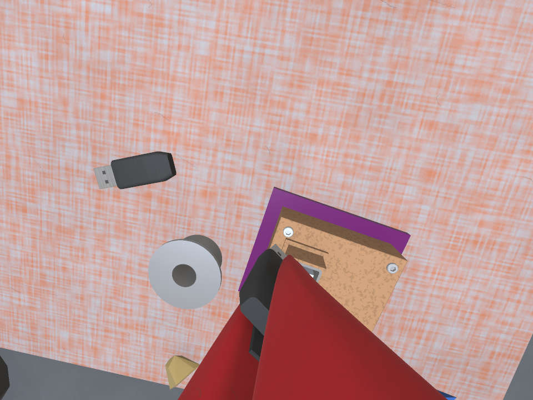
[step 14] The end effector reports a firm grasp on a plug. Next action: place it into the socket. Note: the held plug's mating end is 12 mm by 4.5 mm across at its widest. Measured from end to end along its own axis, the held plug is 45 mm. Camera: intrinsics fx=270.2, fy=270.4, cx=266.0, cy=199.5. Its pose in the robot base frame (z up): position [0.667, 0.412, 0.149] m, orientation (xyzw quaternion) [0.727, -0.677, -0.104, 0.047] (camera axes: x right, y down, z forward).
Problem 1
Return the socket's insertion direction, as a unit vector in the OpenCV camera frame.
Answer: [0.09, -0.21, 0.97]
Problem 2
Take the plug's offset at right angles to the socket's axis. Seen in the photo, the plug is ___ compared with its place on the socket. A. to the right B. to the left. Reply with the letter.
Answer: B
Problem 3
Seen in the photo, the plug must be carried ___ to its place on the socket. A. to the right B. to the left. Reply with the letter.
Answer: A
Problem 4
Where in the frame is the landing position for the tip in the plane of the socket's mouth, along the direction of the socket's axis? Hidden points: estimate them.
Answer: (281, 256)
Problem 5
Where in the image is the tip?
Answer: (281, 257)
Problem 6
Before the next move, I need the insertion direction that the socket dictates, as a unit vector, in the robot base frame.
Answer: [0.00, 0.00, -1.00]
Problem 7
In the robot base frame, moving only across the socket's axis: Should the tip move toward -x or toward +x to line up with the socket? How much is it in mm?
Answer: 6 mm -x
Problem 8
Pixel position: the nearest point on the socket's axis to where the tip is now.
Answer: (303, 273)
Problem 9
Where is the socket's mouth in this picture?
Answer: (303, 272)
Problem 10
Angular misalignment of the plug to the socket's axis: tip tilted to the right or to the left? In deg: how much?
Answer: 5° right
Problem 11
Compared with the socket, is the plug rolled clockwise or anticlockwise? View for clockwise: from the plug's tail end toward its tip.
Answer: clockwise
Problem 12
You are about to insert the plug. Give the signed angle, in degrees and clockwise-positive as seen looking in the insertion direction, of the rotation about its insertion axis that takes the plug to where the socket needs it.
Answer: -27°
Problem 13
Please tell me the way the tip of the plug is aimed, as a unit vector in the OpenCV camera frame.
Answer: [0.17, -0.15, 0.97]
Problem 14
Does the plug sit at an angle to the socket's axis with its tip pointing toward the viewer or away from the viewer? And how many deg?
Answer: 3° away
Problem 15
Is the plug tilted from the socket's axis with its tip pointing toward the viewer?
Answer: no
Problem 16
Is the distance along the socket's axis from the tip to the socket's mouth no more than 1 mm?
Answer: yes
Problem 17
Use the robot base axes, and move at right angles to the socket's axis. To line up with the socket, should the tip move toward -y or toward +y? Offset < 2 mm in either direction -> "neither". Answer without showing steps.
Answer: -y
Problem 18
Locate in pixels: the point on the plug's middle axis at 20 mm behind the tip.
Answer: (274, 277)
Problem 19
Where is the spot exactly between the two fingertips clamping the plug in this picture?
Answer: (277, 275)
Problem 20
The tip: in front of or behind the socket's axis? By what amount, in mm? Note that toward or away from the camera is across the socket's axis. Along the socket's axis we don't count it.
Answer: 7 mm in front
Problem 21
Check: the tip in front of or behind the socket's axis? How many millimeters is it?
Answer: 7 mm in front
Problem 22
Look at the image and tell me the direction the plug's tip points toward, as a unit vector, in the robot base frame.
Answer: [-0.05, -0.09, -1.00]
